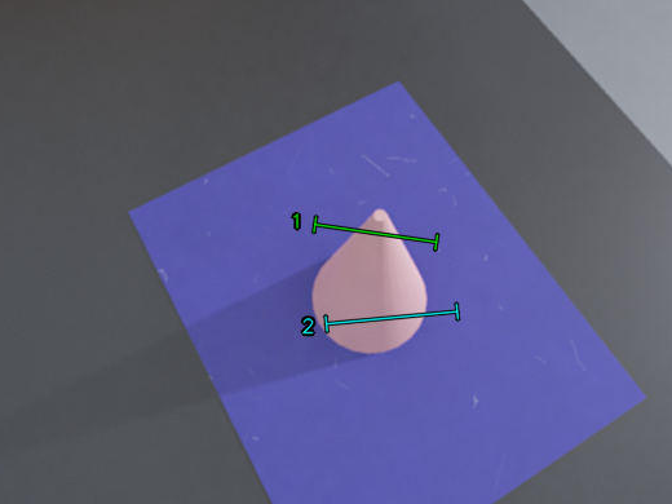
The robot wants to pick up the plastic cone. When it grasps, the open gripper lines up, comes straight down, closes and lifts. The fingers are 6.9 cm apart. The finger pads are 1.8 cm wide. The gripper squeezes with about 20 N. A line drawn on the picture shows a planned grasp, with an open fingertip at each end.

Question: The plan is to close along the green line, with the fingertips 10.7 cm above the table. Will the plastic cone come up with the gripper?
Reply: Yes.
